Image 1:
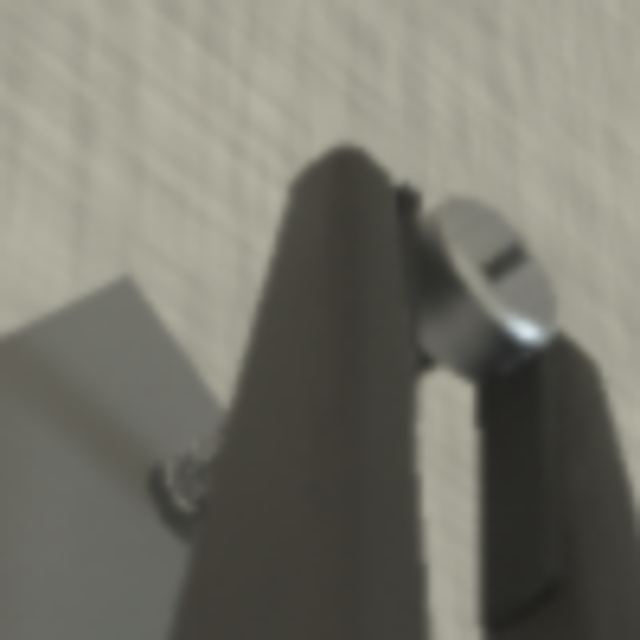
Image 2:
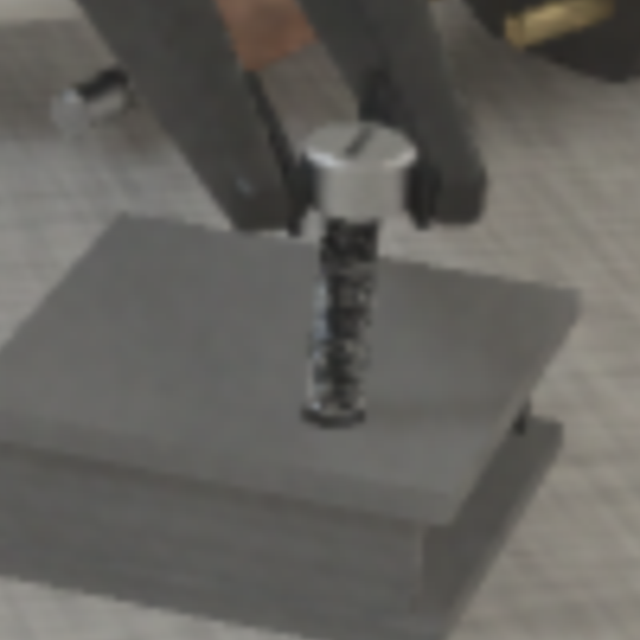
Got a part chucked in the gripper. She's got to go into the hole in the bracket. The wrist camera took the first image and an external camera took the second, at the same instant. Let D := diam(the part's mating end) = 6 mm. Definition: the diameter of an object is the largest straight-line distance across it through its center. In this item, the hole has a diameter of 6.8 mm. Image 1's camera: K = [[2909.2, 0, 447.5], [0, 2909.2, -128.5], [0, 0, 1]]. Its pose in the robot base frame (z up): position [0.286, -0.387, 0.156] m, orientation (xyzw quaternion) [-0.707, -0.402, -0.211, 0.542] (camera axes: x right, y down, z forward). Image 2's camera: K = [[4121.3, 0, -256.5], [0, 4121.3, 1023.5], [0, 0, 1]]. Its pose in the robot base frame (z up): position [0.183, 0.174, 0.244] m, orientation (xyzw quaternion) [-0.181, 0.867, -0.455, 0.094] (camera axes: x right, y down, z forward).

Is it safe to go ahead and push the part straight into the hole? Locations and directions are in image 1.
Yes. It's lined up and straight, so guide it straight in.
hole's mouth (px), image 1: (183, 506)
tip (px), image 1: (195, 496)
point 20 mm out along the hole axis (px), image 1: (395, 347)
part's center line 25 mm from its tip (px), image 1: (462, 294)
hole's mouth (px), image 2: (332, 414)
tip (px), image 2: (334, 403)
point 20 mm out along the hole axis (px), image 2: (348, 236)
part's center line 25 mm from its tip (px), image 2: (355, 178)
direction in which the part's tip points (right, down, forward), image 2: [-0.01, 0.82, 0.57]
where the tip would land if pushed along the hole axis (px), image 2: (333, 414)
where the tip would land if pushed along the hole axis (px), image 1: (182, 505)
